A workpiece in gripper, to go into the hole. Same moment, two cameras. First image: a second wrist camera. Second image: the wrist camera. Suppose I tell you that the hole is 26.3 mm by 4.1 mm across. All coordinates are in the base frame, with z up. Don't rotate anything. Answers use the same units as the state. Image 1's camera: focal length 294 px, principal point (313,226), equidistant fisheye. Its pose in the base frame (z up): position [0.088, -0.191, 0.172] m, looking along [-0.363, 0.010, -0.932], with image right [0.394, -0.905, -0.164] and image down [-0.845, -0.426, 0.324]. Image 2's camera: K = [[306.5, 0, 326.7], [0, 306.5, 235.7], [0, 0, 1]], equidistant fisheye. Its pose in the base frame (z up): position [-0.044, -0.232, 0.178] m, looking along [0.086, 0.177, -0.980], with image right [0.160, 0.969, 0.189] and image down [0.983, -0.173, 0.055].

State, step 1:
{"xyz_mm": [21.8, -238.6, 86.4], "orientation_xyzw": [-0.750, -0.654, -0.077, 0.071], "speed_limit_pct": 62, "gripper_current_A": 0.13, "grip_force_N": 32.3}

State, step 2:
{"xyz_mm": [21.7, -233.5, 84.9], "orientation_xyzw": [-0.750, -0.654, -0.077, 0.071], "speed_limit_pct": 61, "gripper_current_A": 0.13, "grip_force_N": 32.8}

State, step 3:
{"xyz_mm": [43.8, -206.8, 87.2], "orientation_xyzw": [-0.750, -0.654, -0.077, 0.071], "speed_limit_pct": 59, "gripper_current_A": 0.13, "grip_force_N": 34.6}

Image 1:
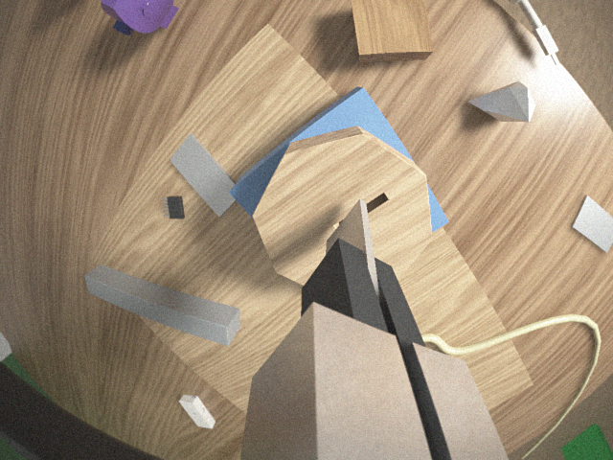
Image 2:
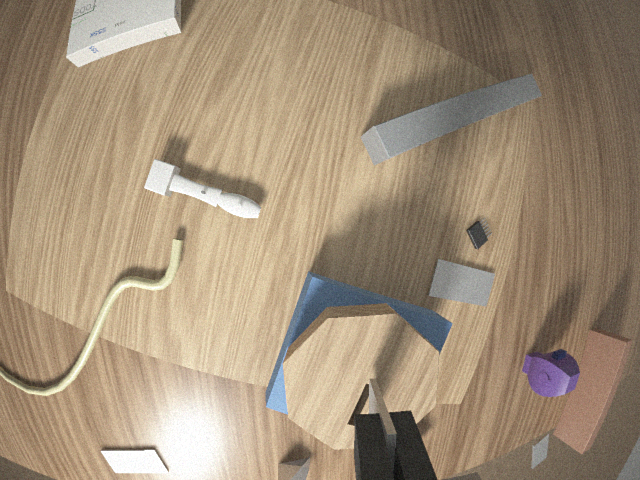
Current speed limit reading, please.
59%

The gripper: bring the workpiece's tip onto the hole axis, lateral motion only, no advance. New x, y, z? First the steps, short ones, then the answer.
Now at [43.8, -206.8, 87.2]
Move by [4.5, -5.8, -0.6]
x: 43.8 + 4.5 = 48.3
y: -206.8 - 5.8 = -212.6
z: 87.2 - 0.6 = 86.6
Final answer: [48.3, -212.6, 86.6]
